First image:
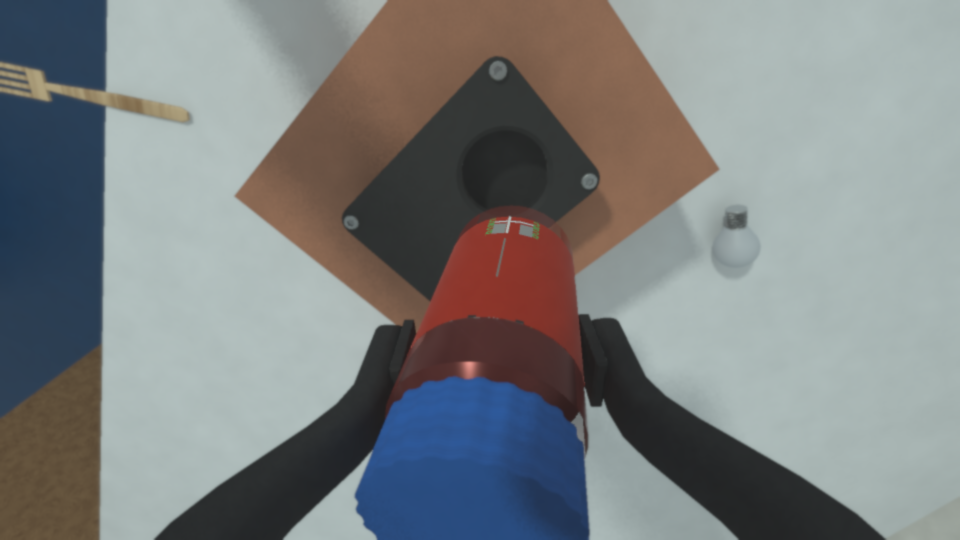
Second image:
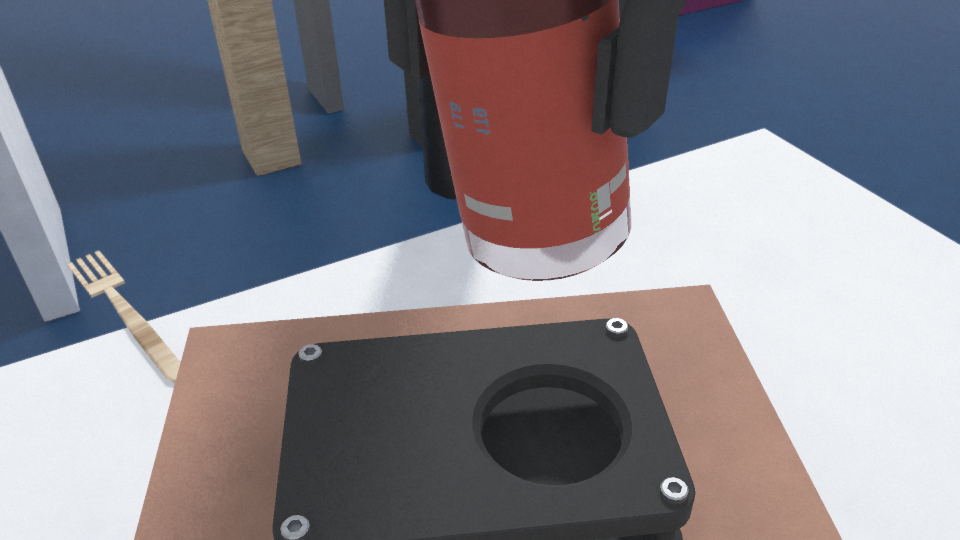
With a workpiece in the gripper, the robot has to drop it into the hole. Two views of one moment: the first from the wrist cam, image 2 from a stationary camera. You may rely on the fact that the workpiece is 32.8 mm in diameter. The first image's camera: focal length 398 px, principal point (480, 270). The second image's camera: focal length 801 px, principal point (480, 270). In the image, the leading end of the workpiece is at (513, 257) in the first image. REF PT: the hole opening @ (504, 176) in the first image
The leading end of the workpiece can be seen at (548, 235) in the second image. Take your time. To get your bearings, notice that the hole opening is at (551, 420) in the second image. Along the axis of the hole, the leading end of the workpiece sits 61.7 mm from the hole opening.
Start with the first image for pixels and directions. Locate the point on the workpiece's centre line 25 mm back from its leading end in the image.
(504, 311)

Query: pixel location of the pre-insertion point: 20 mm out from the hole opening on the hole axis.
(506, 191)

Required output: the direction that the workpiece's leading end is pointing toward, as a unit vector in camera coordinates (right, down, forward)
[0.15, -0.52, 0.84]

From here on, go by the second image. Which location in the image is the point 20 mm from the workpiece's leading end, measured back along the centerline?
(536, 147)

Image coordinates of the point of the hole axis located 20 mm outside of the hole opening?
(554, 364)

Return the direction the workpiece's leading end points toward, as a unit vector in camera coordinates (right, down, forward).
[0.16, 0.79, 0.59]

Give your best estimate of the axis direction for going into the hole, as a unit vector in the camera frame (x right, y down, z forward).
[0.02, 0.78, 0.62]

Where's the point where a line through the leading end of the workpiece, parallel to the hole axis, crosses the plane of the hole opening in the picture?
(540, 437)

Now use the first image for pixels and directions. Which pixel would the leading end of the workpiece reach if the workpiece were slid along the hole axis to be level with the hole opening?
(505, 191)

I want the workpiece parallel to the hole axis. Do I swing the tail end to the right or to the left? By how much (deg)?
8° right

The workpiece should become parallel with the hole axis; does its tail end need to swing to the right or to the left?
right

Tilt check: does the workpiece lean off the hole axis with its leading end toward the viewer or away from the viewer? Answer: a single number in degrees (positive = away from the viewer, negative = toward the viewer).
-3

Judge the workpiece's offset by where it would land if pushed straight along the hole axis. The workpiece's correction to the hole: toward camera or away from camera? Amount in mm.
Toward camera, 6 mm.

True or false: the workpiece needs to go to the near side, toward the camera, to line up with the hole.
True

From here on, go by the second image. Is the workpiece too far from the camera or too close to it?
Too close to the camera, by 6 mm.

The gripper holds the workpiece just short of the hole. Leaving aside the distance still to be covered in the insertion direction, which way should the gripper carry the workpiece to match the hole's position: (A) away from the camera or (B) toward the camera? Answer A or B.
A
